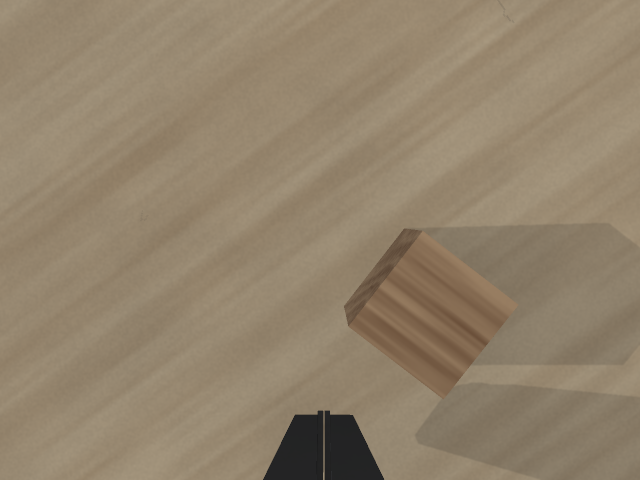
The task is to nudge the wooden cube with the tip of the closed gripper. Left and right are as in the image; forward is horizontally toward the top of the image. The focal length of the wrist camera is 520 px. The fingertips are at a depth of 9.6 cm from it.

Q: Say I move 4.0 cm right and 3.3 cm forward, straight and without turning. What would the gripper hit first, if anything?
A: The wooden cube
